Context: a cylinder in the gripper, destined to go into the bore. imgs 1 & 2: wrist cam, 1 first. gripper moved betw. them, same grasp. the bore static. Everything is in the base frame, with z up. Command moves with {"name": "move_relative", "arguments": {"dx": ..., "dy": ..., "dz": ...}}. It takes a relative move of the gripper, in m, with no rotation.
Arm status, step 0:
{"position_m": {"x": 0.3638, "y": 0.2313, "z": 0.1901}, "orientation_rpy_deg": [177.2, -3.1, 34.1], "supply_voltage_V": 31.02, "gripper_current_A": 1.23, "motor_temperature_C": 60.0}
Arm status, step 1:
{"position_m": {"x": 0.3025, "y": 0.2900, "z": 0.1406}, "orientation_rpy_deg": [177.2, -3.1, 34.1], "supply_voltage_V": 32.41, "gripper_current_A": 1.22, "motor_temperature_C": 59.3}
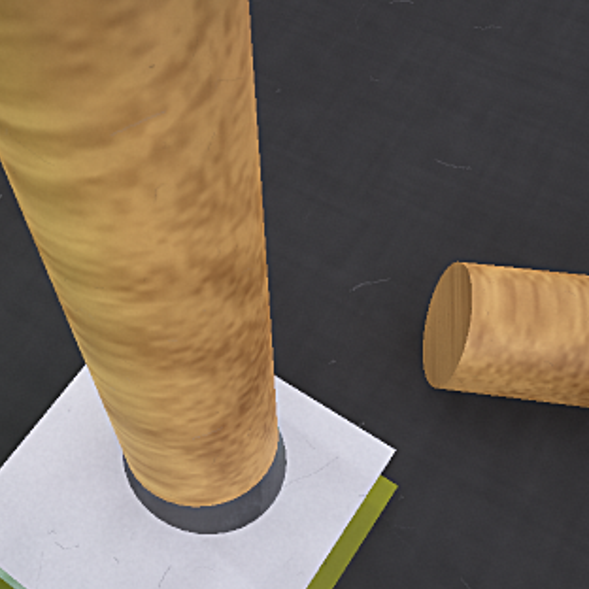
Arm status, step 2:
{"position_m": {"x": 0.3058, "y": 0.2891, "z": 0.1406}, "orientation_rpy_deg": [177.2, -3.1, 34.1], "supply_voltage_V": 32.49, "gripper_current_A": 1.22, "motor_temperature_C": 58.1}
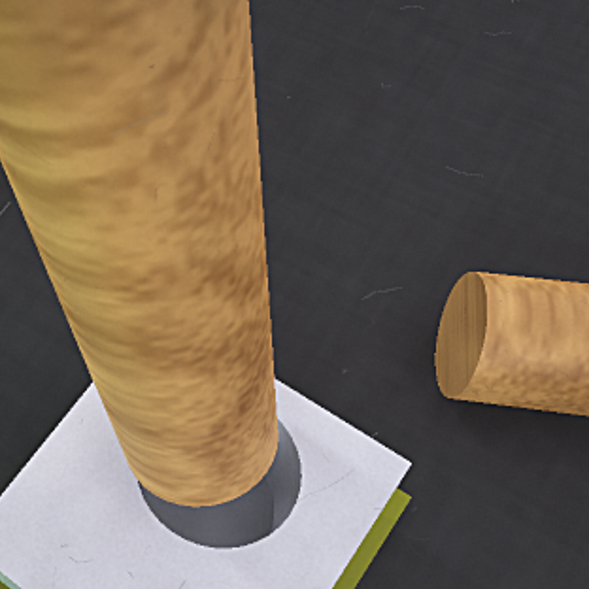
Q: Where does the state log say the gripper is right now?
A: {"x": 0.3058, "y": 0.2891, "z": 0.1406}

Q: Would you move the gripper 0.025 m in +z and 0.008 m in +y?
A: {"name": "move_relative", "arguments": {"dx": 0.0000, "dy": 0.0080, "dz": 0.0250}}
